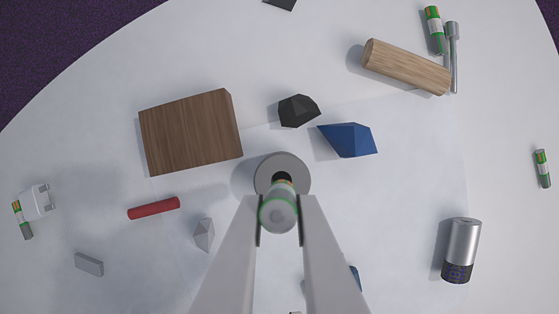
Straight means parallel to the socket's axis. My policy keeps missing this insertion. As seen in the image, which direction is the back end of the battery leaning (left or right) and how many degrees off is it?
Left, 2 degrees
